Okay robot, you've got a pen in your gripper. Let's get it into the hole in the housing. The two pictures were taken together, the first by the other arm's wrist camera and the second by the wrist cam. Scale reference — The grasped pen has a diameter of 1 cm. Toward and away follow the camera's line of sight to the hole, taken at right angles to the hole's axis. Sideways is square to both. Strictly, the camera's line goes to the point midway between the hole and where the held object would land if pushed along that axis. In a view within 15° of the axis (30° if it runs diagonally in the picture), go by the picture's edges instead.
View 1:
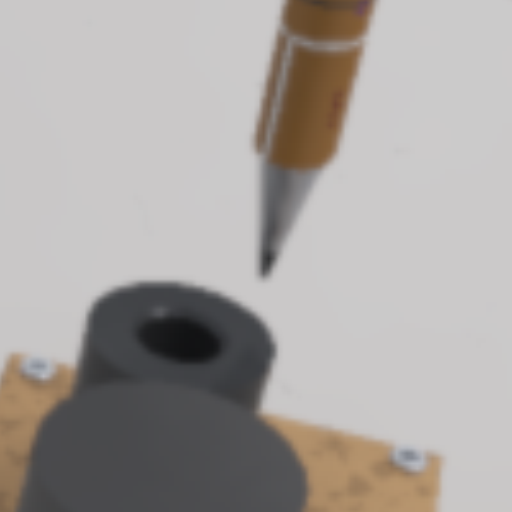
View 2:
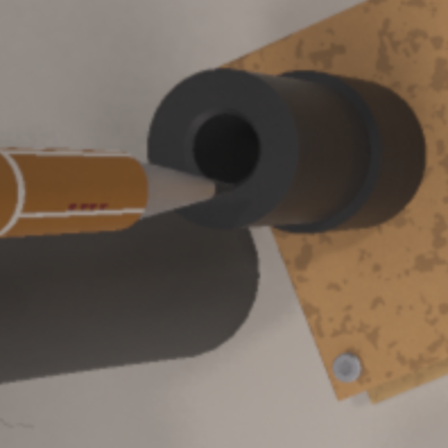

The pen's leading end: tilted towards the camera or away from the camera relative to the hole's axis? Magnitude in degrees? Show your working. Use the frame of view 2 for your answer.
Leading end at (232, 188)
30 mm back along its center line: (44, 191)
If it were straight, that would be at (65, 191)
The difference has a component of 21.8 px away from the camera
At about 8.0 px/mm, that's 21.8 / 8.0 = 2.7 mm
Its back end leans asin(2.7 / 30) = 5° that way, so its leading end points towards the camera
So: 5 degrees towards
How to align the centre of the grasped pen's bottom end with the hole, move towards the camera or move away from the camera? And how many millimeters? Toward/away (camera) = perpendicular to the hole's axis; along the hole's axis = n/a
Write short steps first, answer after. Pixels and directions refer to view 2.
View 2: leading end at (232, 188), hole at (222, 148)
View 1: leading end at (263, 277), hole at (180, 334)
Let g be the gap along the axis, d the offset away from view 2's camera, and s the offset downward in view 2
s ≈ 5.9 mm
In view 2 it looks -1.4 mm out along the axis: 0.57 g + 0.82 d - 0.02 s = -1.4
In view 1 it looks 9.5 mm out along the axis: 0.83 g - 0.51 d - 0.23 s = 9.5
Solving: g = 8.5 mm, d = -7.5 mm
So: 7.5 mm away
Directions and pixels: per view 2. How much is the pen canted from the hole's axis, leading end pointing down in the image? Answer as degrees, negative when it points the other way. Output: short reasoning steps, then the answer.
Leading end at (232, 188)
30 mm back along its center line: (44, 191)
If it were straight, that would be at (65, 191)
The difference has a component of 0.0 px down in the image
At about 8.66 px/mm, that's 0.0 / 8.66 = 0.0 mm
Its back end leans asin(0.0 / 30) = 0° that way
So: 0
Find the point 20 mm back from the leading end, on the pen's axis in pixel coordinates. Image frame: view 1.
(294, 149)
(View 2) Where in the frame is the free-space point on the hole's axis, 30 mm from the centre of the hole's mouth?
(64, 142)
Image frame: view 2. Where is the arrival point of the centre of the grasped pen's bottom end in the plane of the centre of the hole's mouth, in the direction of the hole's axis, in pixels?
(267, 187)
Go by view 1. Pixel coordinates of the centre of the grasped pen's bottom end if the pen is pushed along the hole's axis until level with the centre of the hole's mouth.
(248, 330)
